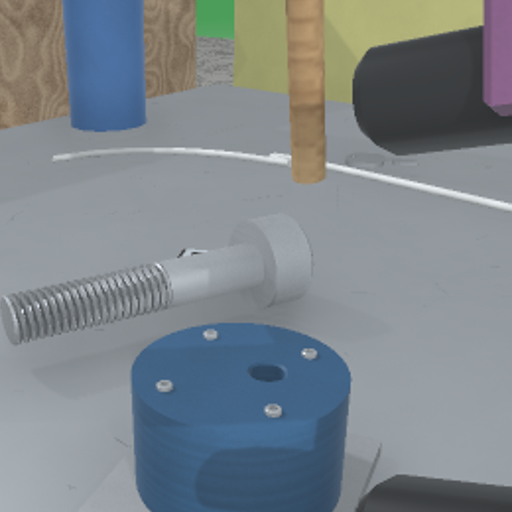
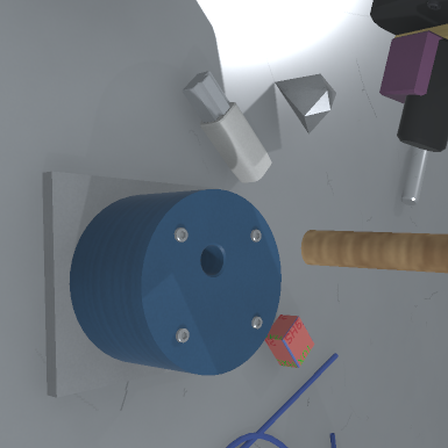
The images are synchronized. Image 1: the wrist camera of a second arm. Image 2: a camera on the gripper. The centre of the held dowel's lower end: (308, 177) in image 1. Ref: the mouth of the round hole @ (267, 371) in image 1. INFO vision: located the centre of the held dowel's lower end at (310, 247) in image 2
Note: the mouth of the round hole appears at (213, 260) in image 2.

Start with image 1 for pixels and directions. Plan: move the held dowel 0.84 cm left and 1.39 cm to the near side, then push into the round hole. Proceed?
No. Tilt the held dowel's tail end 4 degrees right and 7 degrees to the far side, pivoting on its tip. Then make that move, and push it straight in.
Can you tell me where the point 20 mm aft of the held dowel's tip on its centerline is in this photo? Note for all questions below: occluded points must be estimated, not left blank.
(307, 101)
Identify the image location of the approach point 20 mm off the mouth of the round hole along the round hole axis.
(270, 305)
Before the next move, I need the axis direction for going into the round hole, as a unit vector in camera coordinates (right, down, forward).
[0.04, 0.90, 0.44]
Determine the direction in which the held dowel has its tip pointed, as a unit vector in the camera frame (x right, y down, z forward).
[0.13, 0.84, 0.52]
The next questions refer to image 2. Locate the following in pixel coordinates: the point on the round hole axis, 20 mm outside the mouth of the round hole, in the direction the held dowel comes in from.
(261, 260)
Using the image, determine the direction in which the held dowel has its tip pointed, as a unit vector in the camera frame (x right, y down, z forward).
[-0.90, -0.05, 0.43]
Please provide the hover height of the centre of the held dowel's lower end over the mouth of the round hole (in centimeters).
5.04 cm
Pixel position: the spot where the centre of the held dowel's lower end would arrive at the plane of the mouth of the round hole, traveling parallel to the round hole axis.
(173, 247)
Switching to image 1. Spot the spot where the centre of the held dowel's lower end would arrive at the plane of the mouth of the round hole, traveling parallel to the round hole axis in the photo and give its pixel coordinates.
(299, 349)
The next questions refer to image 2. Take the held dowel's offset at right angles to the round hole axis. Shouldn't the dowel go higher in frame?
No
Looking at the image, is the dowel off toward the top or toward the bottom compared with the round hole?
It's off toward the top of the image.
